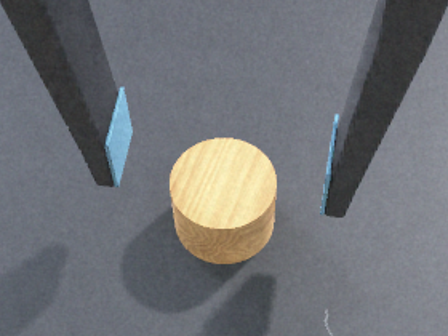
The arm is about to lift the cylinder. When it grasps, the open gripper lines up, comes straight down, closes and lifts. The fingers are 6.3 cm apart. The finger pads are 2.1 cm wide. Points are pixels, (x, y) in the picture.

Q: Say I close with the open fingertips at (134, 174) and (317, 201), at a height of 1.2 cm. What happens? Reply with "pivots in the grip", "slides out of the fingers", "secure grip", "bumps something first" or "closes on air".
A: secure grip
